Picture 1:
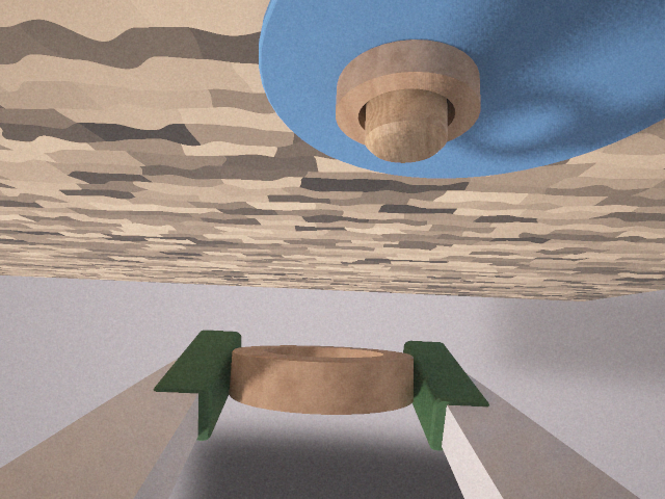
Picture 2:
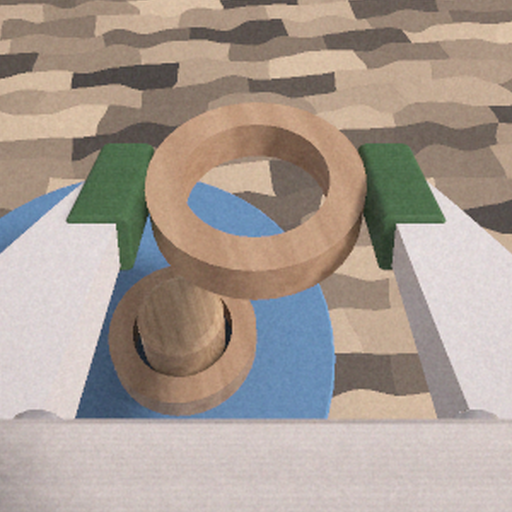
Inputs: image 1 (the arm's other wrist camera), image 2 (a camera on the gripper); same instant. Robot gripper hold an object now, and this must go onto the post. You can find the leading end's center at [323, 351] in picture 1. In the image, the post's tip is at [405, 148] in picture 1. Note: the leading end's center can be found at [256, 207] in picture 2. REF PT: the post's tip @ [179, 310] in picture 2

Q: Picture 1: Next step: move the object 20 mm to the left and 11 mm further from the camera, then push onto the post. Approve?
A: Not yet. That move goes the wrong way. Shift the object 20 mm to the right and 11 mm further from the camera. Then push it straight on.
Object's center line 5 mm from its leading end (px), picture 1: [322, 373]
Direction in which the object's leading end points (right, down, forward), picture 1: [0.04, -0.98, 0.18]
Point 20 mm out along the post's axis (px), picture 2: [173, 272]
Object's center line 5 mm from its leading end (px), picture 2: [255, 191]
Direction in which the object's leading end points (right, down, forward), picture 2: [0.02, 0.73, 0.69]
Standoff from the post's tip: 58 mm
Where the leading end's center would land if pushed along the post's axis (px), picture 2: [256, 340]
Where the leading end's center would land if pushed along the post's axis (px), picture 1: [335, 128]
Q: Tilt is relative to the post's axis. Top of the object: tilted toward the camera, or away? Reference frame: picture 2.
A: Away
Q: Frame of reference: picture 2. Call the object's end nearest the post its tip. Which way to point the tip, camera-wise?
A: Away from the camera.
